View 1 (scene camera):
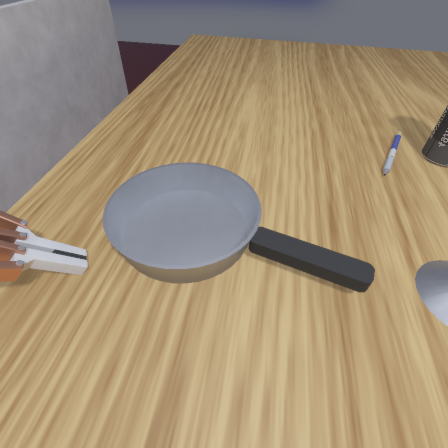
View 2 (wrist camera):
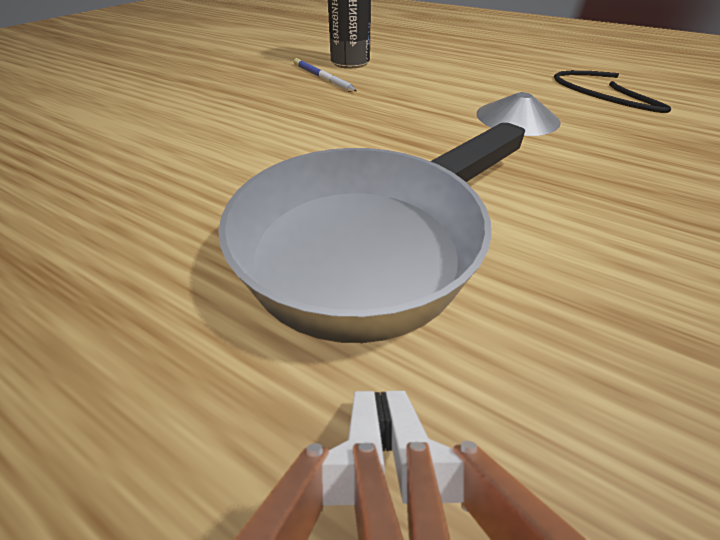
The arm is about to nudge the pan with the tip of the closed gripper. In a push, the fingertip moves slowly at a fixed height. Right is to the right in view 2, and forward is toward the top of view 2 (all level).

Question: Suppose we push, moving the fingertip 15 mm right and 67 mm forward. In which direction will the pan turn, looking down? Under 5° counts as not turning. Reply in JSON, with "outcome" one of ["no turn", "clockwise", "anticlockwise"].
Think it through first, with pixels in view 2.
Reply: The push goes from (380, 404) to (402, 288).
In view 2, it goes mostly up.
The center of mass is at (365, 236). Projected to the push's height, it's at (364, 243).
The push's line passes right of the center of mass.
Pushing up, right of the center of mass, turns it counterclockwise.
Answer: {"outcome": "anticlockwise"}

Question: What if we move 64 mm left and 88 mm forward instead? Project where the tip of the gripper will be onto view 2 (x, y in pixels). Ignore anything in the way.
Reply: (267, 263)

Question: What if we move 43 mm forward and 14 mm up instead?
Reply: (377, 306)

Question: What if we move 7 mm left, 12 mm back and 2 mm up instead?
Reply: (365, 429)

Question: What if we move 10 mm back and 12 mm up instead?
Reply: (382, 416)
